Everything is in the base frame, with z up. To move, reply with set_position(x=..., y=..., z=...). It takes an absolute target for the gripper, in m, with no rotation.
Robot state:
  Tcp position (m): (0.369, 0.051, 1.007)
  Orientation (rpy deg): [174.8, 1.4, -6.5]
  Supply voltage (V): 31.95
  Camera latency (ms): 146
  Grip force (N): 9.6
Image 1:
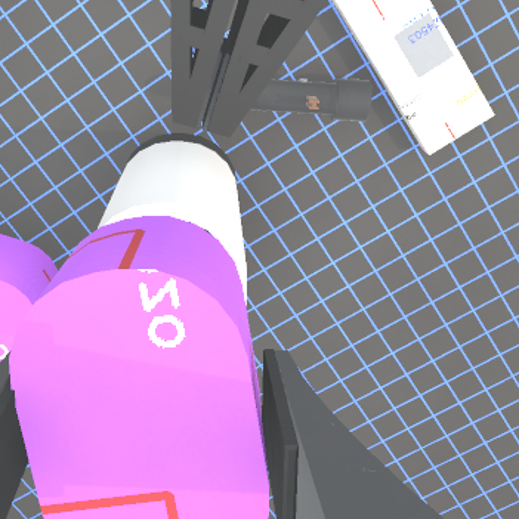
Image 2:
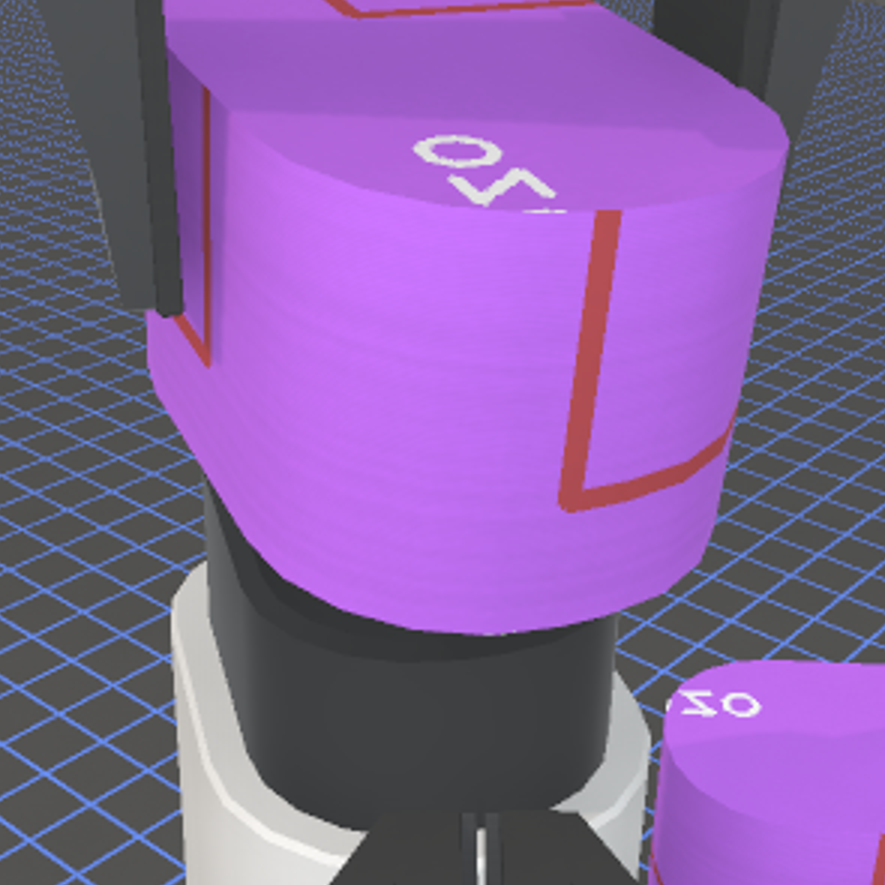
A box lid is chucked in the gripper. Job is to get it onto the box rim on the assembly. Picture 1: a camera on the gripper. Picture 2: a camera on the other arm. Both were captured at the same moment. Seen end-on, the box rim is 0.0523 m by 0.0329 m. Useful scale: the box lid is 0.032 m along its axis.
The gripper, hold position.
set_position(x=0.369, y=0.051, z=1.007)
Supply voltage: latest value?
31.95 V
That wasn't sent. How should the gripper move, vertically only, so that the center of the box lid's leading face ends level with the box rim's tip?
set_position(x=0.369, y=0.051, z=0.995)
